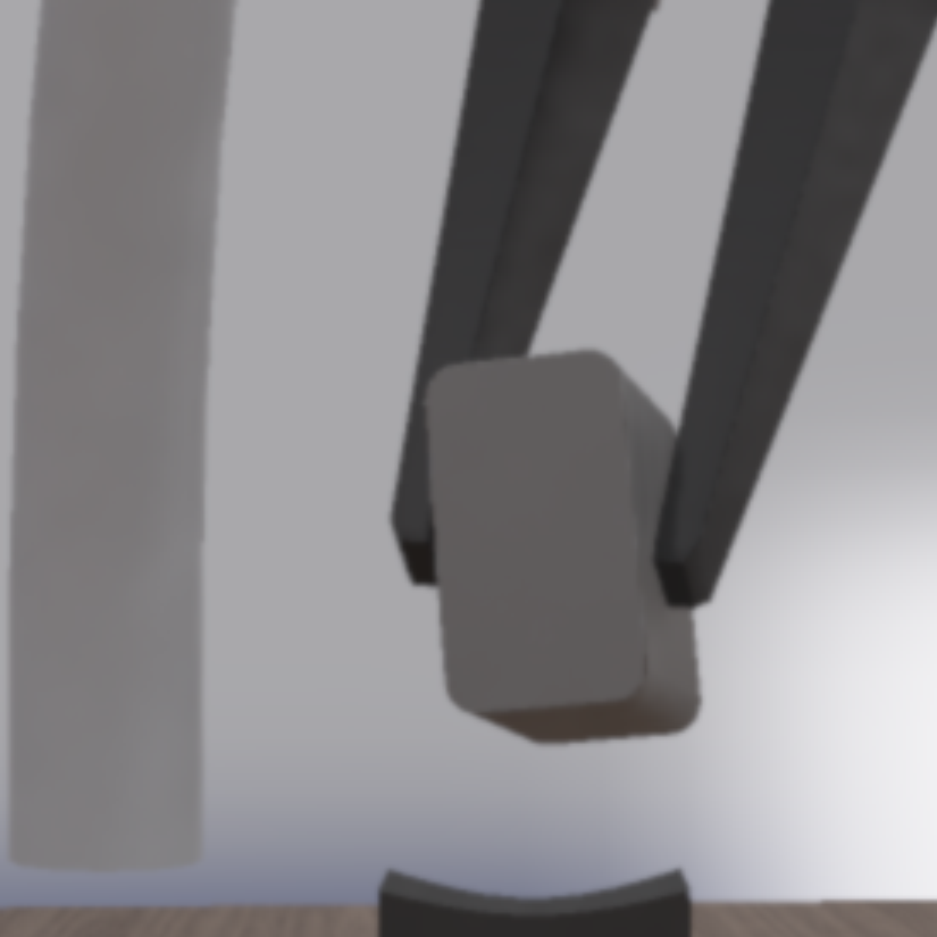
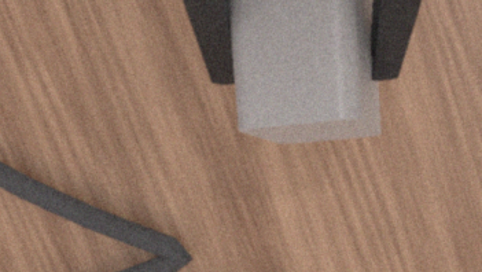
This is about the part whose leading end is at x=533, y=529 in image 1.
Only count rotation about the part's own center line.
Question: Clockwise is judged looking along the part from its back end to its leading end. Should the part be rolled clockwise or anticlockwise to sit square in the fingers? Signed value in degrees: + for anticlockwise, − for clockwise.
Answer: +11

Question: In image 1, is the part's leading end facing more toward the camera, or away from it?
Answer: Toward
